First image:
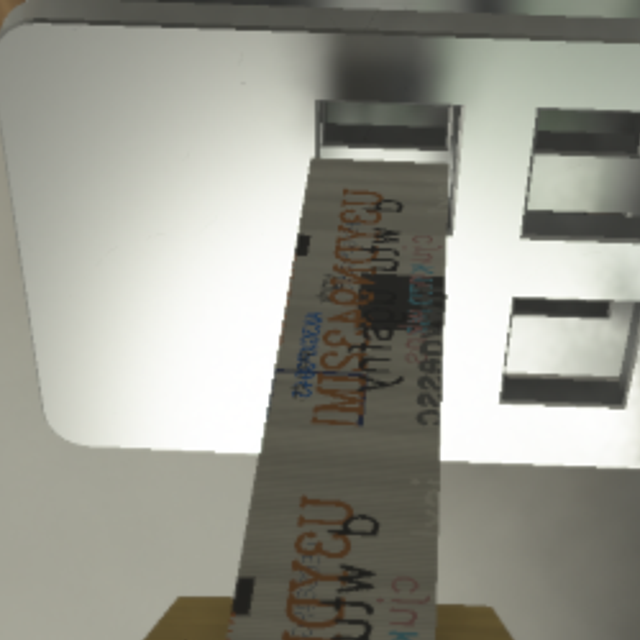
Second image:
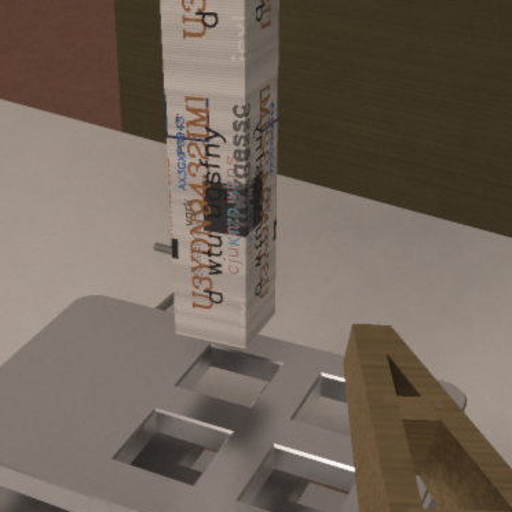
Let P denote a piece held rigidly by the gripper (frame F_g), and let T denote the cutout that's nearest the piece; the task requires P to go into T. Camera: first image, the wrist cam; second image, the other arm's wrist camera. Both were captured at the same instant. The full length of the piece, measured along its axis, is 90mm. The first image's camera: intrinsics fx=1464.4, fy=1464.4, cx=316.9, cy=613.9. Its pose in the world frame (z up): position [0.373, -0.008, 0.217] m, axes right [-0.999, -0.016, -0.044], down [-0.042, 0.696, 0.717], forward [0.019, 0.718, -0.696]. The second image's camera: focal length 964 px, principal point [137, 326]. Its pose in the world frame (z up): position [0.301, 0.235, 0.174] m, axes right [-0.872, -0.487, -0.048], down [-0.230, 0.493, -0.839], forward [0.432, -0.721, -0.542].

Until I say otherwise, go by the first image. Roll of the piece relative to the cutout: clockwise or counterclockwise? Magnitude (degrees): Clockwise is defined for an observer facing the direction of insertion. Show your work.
Across its tip, its midline runs from [310, 220] to [444, 226]
Matched to the cutout, that would run from [310, 219] to [444, 226]
So it's rolled about 1° counterclockwise
Answer: Counterclockwise, 1 deg
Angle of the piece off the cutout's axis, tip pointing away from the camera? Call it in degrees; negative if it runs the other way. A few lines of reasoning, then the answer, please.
If it were straight, the piece would be seen about 31° from end-on
It's seen about 29° from end-on
Its back end leans 31 - 29 = 2° toward the camera, so its tip points away from the camera
Answer: 2
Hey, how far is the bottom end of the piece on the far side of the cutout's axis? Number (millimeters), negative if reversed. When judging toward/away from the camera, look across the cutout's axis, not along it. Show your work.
The first image: tip at [377, 223], cutout at [386, 170]
The second image: tip at [226, 323], cutout at [229, 374]
Let g be the gap along the axis, d the offset away from the first image's camera, and s the offset to the right in the first image
s ≈ -0.9 mm
In the first image it looks 5.8 mm out along the axis: 0.48 g + 0.87 d = 5.8
In the second image it looks 10.5 mm out along the axis: 0.81 g - 0.54 d - 0.23 s = 10.5
Solving: g = 12.5 mm, d = -0.3 mm
Answer: -0.3
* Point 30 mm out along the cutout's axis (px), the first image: [383, 311]
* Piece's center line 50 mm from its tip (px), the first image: [350, 495]
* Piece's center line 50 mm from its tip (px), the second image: [222, 85]
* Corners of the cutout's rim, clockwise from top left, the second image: [211, 344], [280, 363], [249, 405], [176, 385]
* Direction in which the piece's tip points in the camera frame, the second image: [0.06, 0.86, 0.50]
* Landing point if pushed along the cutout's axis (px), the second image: [225, 372]
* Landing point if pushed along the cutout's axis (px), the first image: [378, 168]
